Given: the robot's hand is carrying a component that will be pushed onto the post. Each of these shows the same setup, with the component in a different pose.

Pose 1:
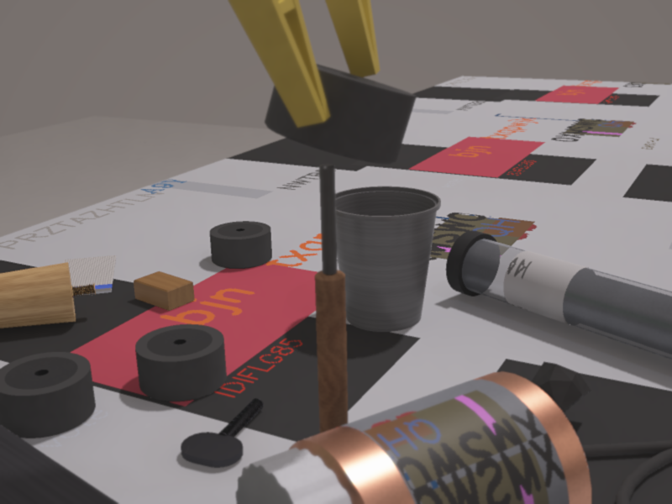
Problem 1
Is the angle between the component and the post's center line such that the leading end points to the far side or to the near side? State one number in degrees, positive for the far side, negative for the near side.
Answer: -4
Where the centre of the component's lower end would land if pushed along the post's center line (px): (330, 164)

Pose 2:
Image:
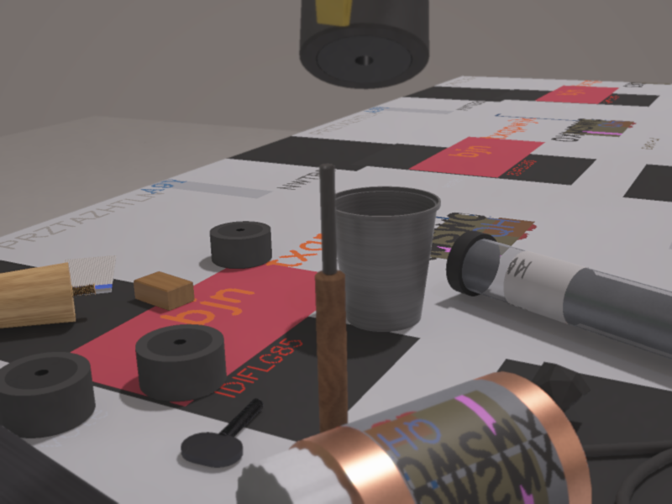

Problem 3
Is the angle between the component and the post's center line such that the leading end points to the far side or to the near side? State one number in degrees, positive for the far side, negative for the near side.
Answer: -35
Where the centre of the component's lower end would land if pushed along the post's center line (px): (365, 148)

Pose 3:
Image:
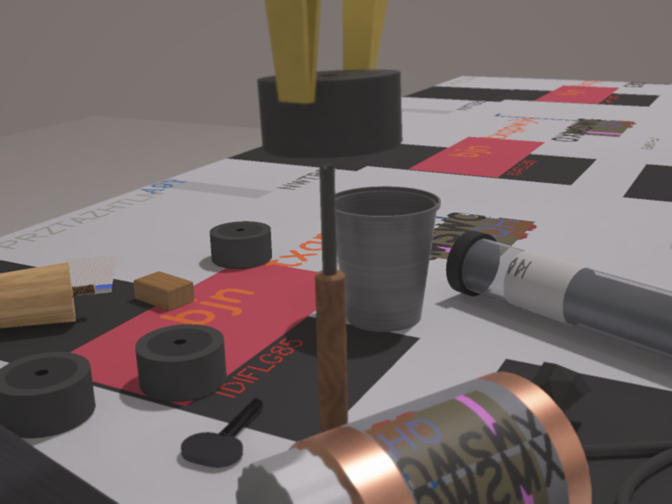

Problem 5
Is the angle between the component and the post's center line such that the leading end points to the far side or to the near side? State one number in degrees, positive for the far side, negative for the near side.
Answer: -3
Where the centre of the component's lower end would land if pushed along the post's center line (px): (333, 167)

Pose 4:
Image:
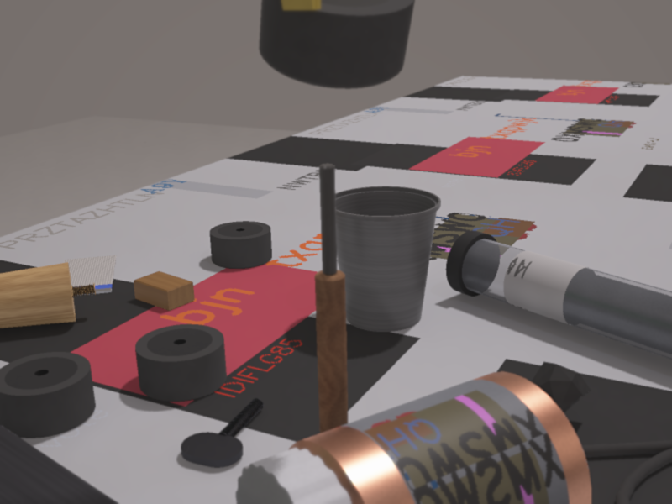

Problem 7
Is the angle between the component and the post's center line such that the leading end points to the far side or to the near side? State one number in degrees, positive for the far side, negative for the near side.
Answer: +19
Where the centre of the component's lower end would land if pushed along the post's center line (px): (334, 168)
